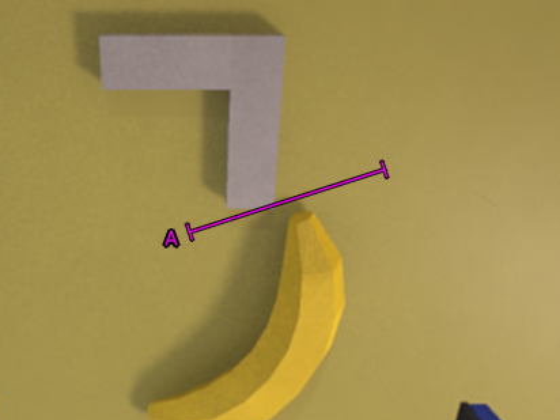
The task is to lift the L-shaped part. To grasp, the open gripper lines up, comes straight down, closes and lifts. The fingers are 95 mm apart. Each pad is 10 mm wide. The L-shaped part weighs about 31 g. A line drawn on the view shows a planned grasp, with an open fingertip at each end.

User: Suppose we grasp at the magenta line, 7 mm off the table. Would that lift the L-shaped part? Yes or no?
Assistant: No
